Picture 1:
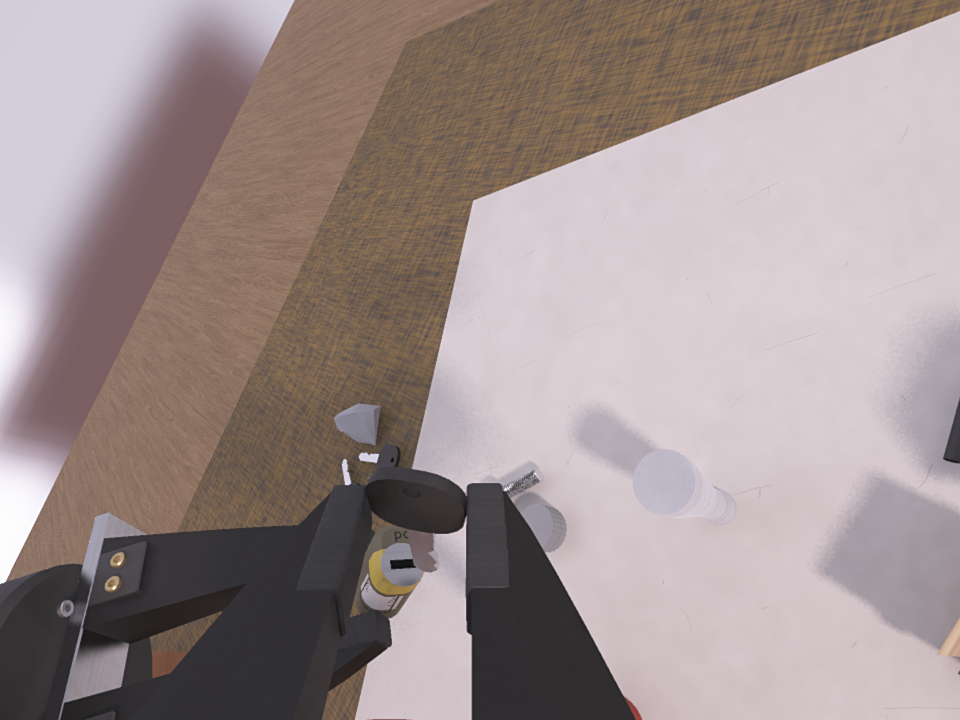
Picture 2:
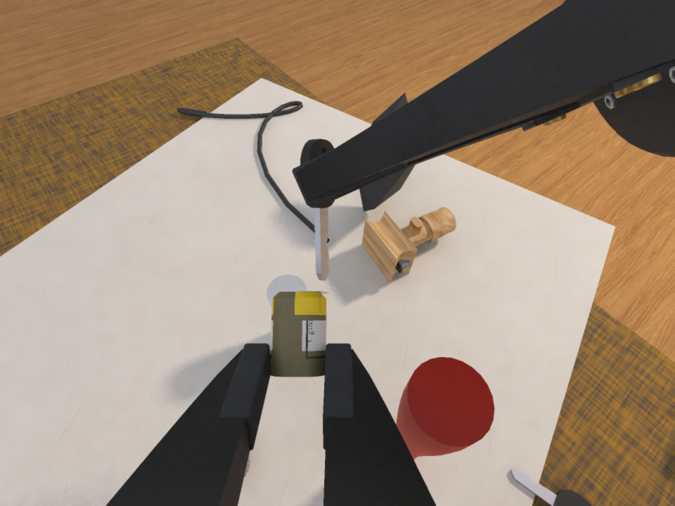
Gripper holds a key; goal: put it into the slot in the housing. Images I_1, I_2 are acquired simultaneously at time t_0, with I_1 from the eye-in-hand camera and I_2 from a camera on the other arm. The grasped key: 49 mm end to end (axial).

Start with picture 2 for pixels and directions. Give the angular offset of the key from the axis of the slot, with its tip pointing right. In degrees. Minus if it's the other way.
+2

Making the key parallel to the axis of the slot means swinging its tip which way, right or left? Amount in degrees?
2° left

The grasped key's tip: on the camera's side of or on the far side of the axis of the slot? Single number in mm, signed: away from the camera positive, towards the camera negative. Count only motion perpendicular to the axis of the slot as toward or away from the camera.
+4.9

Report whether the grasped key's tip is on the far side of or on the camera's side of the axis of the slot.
Far side

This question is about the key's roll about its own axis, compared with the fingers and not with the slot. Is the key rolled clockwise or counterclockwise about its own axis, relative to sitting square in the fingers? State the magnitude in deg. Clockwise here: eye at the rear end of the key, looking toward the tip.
12° clockwise

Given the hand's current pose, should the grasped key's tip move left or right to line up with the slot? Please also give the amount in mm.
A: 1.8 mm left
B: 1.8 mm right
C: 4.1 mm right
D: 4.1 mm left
D

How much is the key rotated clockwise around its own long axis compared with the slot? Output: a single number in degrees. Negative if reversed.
+24

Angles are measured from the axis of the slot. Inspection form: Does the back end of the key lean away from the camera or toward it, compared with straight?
The back end leans 21° toward the camera.

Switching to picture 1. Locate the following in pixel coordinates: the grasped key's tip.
[427, 568]

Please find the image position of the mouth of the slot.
[403, 564]

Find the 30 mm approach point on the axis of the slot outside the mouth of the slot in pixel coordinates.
[435, 509]

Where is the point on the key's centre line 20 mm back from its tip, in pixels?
[422, 536]

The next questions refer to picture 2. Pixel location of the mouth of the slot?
[311, 292]

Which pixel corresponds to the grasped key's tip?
[323, 279]

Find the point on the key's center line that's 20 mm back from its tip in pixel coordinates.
[321, 224]

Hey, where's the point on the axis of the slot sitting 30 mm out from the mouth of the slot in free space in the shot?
[312, 208]

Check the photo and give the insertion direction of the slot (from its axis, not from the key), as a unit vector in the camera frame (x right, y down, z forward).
[0.00, 0.98, -0.18]

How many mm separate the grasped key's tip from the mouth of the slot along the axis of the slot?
5.0 mm

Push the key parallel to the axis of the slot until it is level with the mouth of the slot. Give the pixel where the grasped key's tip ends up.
[322, 293]

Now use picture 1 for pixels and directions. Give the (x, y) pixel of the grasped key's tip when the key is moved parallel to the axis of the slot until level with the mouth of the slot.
[422, 576]

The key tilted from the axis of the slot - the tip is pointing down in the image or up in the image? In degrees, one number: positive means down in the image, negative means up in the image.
-4

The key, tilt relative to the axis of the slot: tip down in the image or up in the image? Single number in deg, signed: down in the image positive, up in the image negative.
-4
